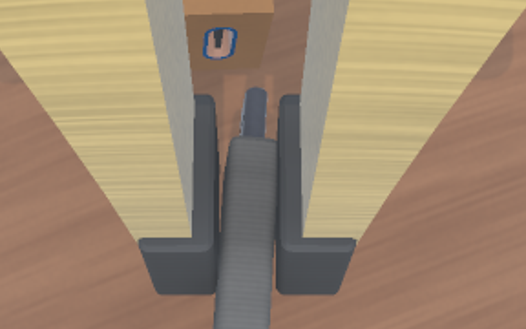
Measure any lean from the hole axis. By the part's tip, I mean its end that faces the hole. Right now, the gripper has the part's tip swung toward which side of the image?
Right
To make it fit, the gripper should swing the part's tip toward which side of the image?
Left
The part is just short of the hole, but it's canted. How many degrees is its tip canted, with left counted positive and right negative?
-7°
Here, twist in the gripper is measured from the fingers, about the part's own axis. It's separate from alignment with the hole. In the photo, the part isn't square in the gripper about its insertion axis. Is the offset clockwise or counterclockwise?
Clockwise
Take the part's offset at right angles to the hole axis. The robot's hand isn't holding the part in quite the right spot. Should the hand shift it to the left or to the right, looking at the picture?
It should shift it to the left.
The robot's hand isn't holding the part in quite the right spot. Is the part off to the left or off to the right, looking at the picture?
It's off to the right.
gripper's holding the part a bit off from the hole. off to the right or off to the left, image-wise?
to the right
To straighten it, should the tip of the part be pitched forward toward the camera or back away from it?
The tip should be pitched forward toward the camera.
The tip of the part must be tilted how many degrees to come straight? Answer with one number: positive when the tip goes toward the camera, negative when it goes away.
+8°
